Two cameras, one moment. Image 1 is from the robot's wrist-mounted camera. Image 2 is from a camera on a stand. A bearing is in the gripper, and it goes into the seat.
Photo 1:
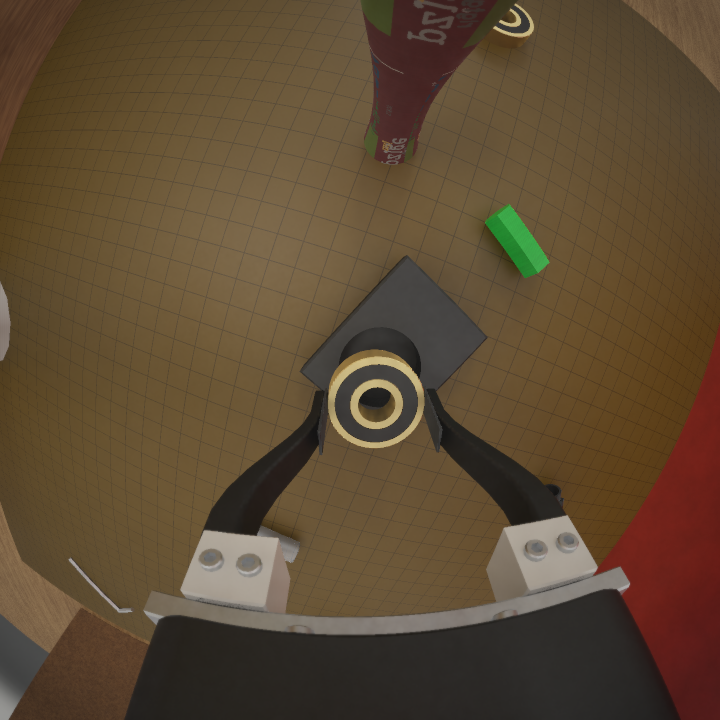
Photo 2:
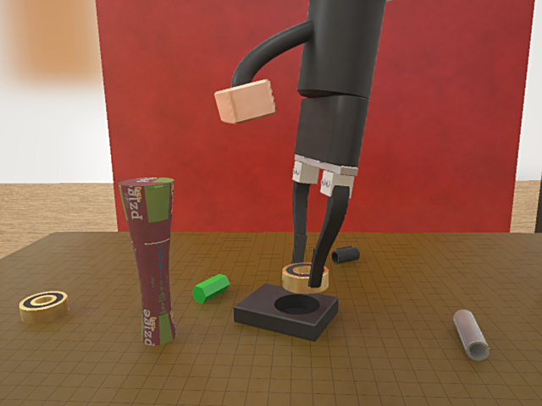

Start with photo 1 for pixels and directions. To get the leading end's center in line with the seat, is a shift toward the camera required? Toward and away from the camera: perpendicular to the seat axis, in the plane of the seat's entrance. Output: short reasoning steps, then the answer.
Photo 1: leading end at (373, 393), seat at (380, 368)
Photo 2: leading end at (305, 284), seat at (296, 303)
Let g be the gap along the axis, d the offset away from photo 1's camera, and s the offset to the right in photo 1
s ≈ -5.0 mm
In photo 1 it looks 9.6 mm out along the axis: 0.26 g + 0.96 d + 0.06 s = 9.6
In photo 2 it looks 15.6 mm out along the axis: 0.9 g + 0.22 d + 0.37 s = 15.6
Solving: g = 18.1 mm, d = 5.4 mm
Answer: yes
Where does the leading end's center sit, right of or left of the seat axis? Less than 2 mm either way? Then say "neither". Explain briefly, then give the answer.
Leading end at (373, 393), seat at (380, 368)
Gap along the axis ≈ 18.1 mm
Pushed straight in, it lands at (371, 381)
Its miss has a component of 10.7 px left
Scale that way ≈ 2.12 px/mm
Offset = 10.7 / 2.12 = 5.0 mm
Answer: left
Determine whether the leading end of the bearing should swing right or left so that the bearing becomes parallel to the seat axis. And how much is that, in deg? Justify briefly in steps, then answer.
Leading end at (373, 393)
10 mm back along its center line: (376, 402)
If it were straight, that would be at (375, 402)
The difference has a component of 0.9 px right
At about 2.54 px/mm, that's 0.9 / 2.54 = 0.4 mm
Its tail end leans asin(0.4 / 10) = 2° that way, so its leading end points left
Answer: right, 2°
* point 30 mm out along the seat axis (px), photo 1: (385, 388)
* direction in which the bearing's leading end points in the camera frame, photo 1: [-0.05, -0.23, 0.97]
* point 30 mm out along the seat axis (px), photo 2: (296, 270)
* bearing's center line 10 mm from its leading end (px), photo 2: (305, 273)
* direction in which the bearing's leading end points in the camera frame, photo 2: [0.03, 0.98, 0.18]
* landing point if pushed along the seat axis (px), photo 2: (305, 304)
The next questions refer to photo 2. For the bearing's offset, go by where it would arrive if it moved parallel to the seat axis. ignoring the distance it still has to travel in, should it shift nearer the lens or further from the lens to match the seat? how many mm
further from the lens, 1.5 mm
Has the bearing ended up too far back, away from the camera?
No
